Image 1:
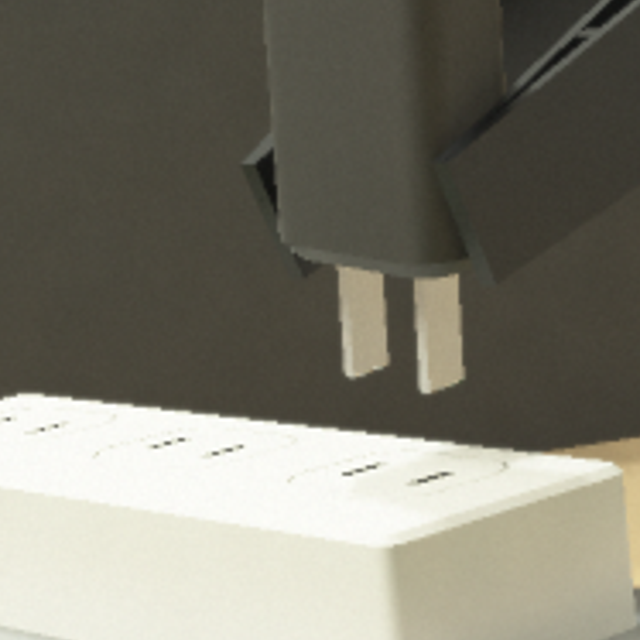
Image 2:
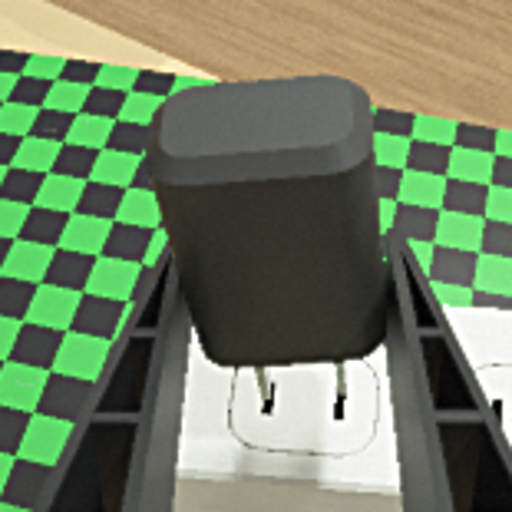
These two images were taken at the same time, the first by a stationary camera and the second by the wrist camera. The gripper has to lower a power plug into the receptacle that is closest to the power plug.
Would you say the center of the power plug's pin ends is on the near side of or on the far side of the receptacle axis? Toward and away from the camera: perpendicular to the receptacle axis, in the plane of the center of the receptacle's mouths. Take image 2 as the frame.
Near side
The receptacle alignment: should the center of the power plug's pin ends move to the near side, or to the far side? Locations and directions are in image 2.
Far side
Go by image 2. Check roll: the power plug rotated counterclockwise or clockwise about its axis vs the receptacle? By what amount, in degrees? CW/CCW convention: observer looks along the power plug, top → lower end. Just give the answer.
Counterclockwise, 5 degrees
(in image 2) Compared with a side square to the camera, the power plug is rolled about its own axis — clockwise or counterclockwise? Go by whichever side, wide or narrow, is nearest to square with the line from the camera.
Clockwise
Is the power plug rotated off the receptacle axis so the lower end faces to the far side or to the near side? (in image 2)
Near side
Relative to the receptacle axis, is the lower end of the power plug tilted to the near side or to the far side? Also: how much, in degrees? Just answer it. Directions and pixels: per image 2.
Near side, 3 degrees
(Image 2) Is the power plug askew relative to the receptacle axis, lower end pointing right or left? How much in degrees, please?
Right, 6 degrees
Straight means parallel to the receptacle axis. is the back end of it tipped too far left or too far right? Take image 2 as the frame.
left
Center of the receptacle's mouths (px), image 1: x=397, y=473
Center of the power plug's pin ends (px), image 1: x=404, y=379
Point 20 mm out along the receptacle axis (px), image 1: x=380, y=315
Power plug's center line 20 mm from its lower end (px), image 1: x=394, y=223
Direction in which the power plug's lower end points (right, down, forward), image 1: [0.04, 0.97, 0.25]
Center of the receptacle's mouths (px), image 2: x=304, y=401
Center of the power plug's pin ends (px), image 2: x=304, y=382
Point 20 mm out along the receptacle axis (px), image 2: x=305, y=340
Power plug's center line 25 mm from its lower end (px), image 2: x=287, y=289
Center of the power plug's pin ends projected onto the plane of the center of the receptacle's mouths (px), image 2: x=303, y=414
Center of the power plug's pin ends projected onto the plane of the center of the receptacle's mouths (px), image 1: x=413, y=468
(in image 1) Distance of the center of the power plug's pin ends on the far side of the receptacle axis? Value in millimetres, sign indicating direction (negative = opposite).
+1.9
